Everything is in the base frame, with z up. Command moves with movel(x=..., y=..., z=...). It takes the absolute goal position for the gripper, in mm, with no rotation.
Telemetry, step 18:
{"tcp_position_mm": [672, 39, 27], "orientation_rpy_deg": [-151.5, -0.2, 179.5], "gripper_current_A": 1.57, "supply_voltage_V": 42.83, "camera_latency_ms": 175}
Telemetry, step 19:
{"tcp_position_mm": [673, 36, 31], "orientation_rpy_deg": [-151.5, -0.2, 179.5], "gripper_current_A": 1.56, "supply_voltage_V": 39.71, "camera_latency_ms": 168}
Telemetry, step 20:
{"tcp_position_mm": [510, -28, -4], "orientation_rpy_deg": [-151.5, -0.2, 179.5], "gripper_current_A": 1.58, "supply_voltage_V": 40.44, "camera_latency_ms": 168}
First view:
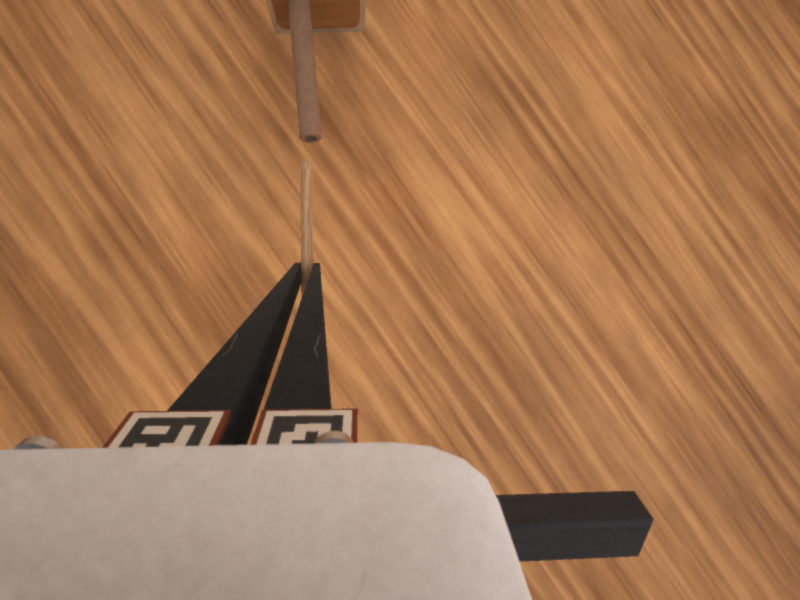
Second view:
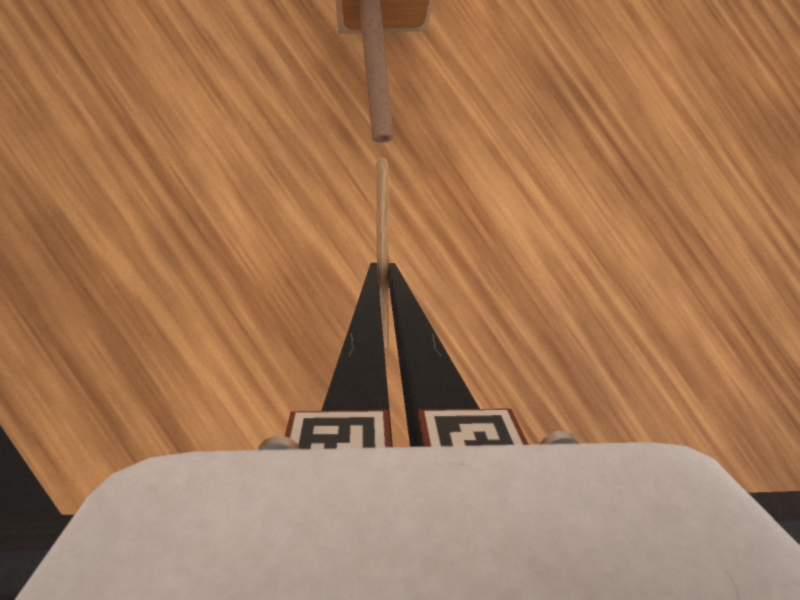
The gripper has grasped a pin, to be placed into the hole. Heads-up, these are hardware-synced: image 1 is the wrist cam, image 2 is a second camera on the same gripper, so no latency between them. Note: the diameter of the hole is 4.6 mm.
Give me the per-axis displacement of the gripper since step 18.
[-162, -67, -31]
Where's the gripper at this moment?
[510, -28, -4]
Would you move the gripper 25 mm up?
movel(x=510, y=-28, z=21)
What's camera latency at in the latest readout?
168 ms
